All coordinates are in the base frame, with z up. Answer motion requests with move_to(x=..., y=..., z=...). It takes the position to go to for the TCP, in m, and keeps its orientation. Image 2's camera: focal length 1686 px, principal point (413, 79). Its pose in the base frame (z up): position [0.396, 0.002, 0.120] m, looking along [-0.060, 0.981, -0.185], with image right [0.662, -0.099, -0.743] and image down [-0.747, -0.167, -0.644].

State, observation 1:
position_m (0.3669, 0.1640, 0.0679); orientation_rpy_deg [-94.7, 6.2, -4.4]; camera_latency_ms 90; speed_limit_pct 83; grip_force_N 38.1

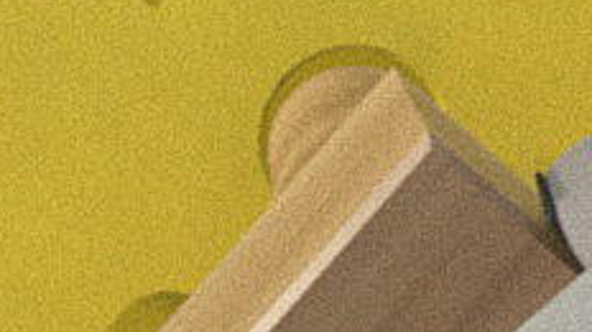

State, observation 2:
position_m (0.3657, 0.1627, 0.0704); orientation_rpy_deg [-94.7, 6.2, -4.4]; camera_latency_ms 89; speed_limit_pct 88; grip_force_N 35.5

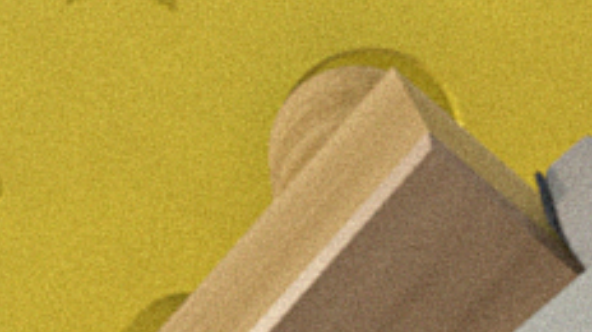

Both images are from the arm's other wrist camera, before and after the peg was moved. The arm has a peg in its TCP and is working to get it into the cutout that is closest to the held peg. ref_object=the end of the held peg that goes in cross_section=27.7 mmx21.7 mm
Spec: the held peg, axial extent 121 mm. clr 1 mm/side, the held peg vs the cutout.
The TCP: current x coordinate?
0.3657
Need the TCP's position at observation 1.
(0.3669, 0.1640, 0.0679)
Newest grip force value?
35.5 N
